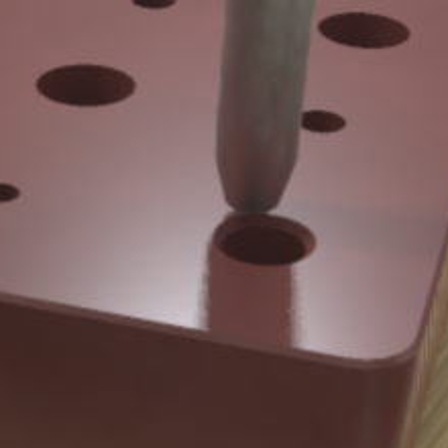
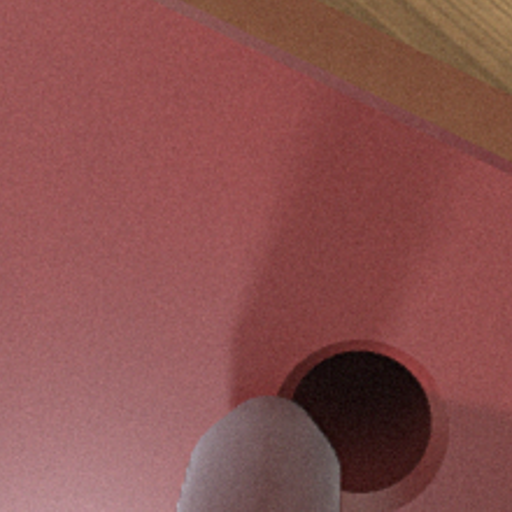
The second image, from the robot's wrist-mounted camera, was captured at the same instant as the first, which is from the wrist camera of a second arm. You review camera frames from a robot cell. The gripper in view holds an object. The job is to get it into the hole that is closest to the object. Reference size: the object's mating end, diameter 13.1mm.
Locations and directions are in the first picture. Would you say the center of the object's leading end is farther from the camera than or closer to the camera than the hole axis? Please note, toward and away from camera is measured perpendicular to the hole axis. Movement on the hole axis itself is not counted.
farther

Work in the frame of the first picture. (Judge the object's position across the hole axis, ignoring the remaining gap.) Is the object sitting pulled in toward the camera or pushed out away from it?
Pushed out away from the camera, 7.7 mm.

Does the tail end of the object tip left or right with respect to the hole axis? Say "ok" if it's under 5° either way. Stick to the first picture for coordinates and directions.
ok
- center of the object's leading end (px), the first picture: (251, 199)
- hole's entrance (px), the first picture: (264, 239)
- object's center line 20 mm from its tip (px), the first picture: (262, 81)
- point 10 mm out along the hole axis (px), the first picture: (270, 181)
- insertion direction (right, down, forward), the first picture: [-0.03, 0.77, 0.64]
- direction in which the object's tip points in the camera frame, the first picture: [-0.03, 0.77, 0.64]
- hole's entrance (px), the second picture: (359, 428)
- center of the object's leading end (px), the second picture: (268, 444)
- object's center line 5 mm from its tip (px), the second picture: (265, 469)
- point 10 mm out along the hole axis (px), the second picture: (360, 478)
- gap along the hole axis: 2.5 mm
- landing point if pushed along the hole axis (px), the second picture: (270, 432)
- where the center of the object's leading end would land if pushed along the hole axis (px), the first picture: (250, 214)
